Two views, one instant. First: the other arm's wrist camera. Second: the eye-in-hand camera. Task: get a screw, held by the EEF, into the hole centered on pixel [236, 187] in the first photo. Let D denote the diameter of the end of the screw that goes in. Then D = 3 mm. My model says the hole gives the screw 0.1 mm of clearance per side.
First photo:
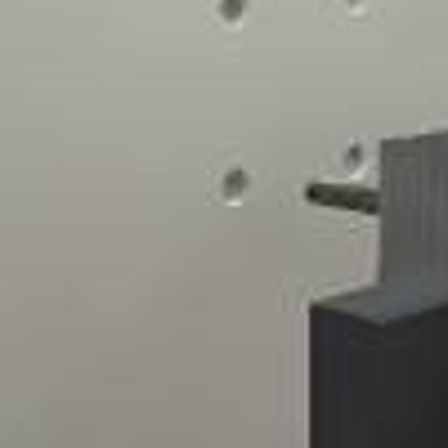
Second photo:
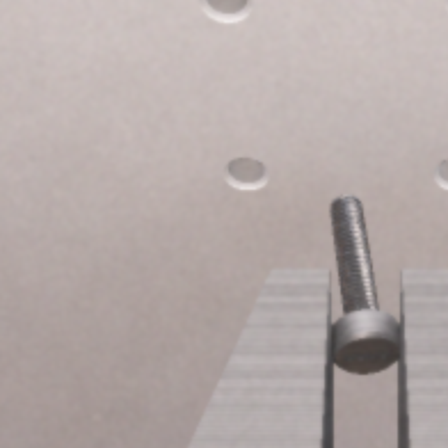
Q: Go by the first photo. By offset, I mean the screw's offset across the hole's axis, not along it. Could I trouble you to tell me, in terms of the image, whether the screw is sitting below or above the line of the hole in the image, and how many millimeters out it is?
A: Above, 1.4 mm

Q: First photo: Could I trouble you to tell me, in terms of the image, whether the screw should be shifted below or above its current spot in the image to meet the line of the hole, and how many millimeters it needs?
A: Below, 1.4 mm

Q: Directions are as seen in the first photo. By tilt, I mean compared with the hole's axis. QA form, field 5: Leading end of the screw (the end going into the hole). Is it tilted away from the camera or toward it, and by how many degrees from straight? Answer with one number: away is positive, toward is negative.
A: -7°

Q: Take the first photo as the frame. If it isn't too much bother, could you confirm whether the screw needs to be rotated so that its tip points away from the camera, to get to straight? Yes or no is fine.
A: Yes

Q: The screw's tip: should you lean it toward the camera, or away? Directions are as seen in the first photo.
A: away

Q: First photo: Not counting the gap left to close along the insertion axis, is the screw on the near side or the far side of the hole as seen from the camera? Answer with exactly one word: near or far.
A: far

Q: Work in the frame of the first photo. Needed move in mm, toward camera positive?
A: 8.9 mm
